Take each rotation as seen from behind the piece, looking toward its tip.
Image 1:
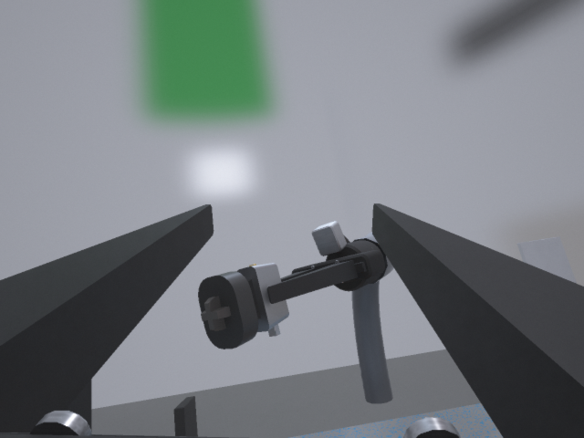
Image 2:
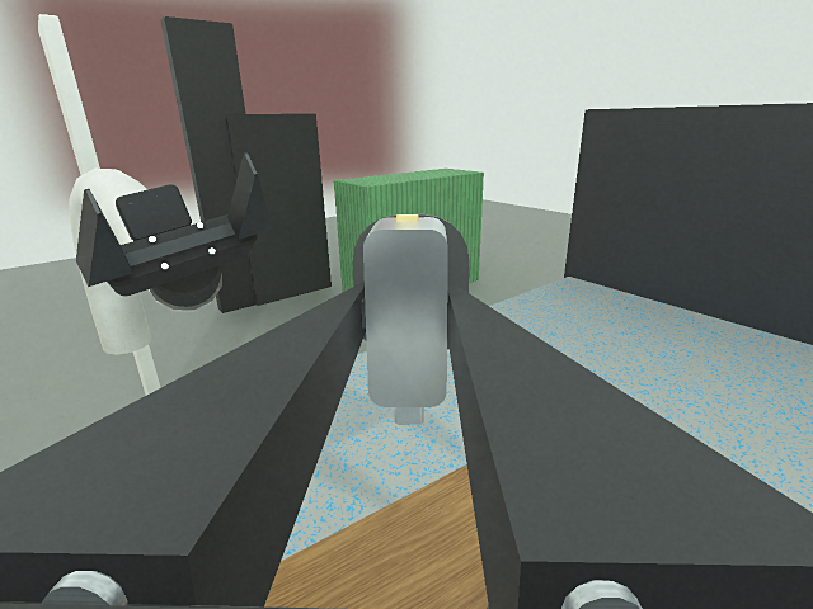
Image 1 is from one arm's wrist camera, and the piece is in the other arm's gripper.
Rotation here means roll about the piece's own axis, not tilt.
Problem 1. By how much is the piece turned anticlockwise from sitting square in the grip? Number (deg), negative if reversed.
0
